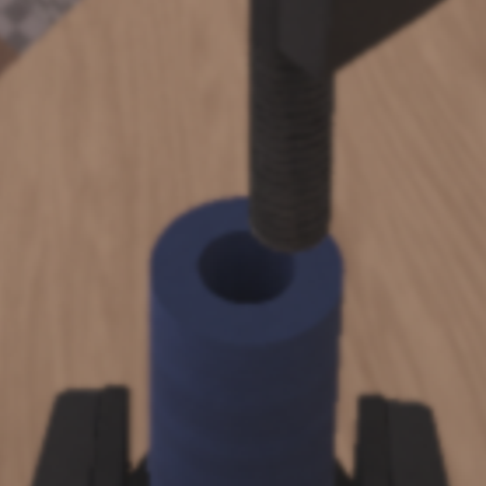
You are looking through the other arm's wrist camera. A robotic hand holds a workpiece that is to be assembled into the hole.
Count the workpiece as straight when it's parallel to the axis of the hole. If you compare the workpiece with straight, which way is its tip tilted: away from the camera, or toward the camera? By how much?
Away from the camera, 3 degrees
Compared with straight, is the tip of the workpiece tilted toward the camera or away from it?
The tip is tilted 3° away from the camera.
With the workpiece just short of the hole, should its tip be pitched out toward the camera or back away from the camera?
Out toward the camera
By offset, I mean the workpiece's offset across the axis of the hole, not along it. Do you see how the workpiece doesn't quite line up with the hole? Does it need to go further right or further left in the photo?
It needs to go further left.
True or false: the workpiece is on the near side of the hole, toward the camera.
True
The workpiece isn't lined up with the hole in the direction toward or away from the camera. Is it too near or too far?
Too near
